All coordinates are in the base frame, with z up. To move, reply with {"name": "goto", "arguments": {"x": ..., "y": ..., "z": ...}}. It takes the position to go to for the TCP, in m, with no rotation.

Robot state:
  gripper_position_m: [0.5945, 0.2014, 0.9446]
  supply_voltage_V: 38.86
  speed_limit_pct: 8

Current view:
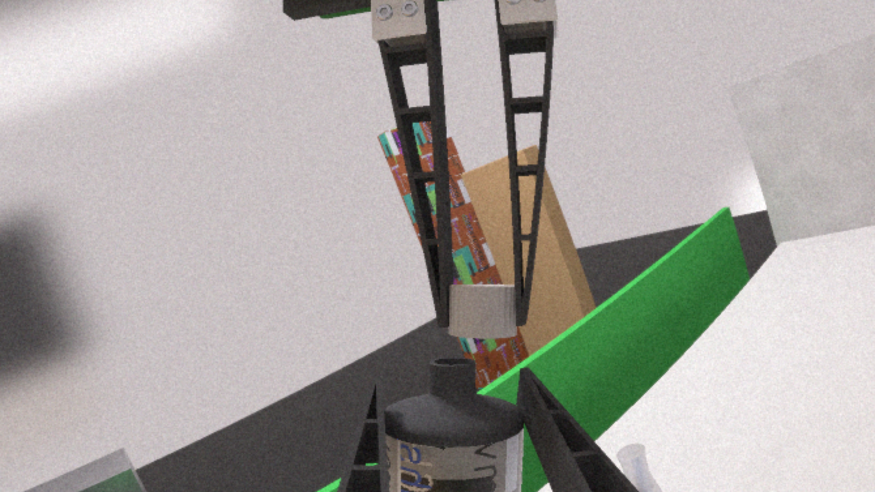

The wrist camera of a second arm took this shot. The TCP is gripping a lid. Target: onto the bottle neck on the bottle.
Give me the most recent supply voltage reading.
38.86 V
